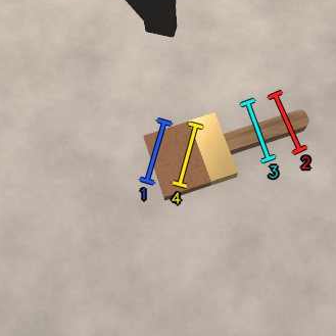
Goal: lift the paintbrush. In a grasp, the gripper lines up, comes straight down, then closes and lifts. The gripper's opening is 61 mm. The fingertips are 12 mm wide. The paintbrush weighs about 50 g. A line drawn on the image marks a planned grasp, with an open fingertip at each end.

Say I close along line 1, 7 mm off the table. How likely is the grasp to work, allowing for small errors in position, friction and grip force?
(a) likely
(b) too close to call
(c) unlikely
c
